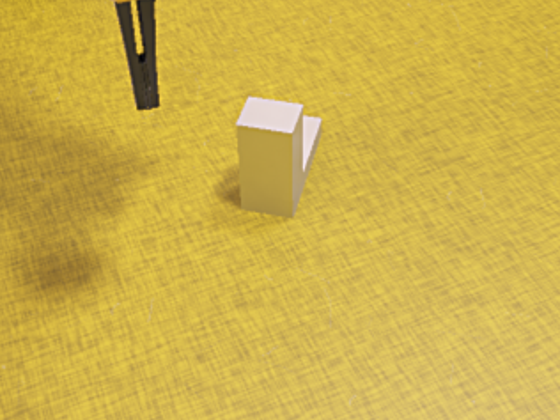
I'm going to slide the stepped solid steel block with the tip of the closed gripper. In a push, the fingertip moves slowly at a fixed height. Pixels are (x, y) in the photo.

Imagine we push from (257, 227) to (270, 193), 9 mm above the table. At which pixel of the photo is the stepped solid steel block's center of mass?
(276, 155)

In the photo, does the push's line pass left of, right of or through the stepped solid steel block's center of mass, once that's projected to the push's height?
Through it

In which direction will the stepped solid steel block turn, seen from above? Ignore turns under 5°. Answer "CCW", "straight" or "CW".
straight
